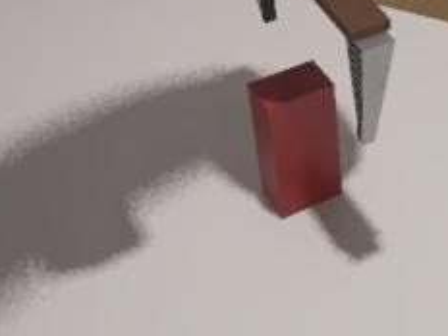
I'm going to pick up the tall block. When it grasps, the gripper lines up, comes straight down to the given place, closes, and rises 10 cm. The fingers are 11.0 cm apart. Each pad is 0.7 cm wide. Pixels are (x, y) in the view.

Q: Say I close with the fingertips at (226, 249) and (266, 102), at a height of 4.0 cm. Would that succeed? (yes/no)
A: no
